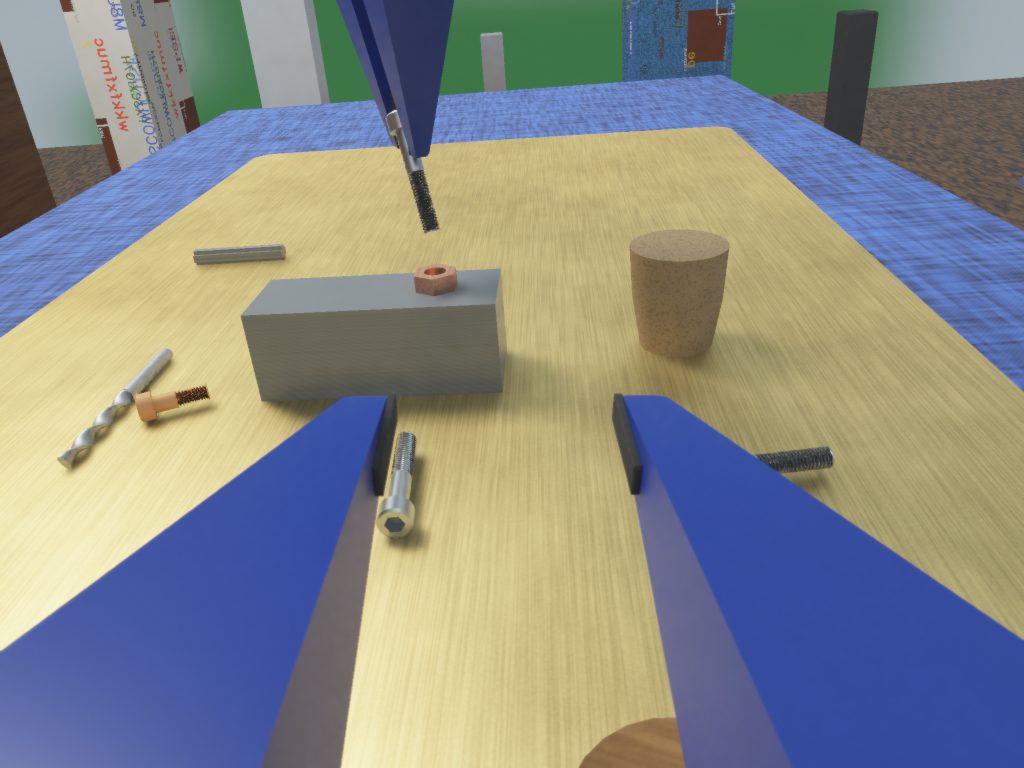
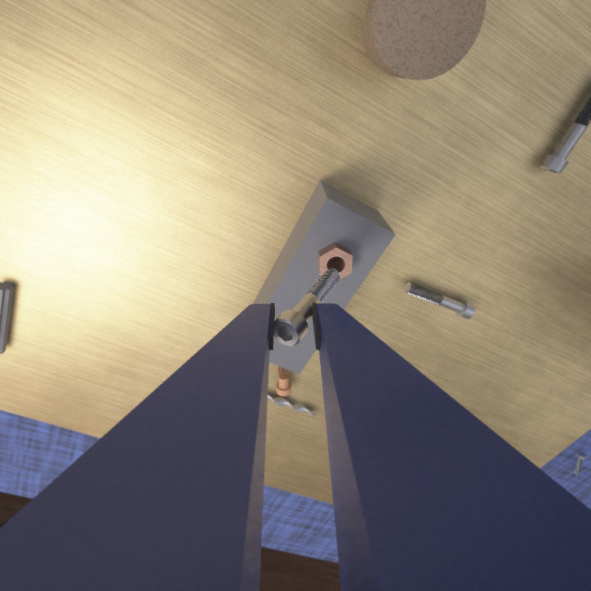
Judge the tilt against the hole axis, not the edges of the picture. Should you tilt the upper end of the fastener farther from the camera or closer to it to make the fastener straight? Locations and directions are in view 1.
closer

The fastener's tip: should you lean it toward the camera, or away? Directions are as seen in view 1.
away

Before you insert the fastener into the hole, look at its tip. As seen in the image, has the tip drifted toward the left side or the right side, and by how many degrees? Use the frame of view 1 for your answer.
The right side, 9 degrees

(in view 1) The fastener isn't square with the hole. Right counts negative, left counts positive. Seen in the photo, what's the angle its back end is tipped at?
9°

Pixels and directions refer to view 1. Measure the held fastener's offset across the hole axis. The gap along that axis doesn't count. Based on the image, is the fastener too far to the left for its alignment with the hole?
No

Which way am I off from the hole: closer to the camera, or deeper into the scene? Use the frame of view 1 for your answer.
Deeper into the scene.
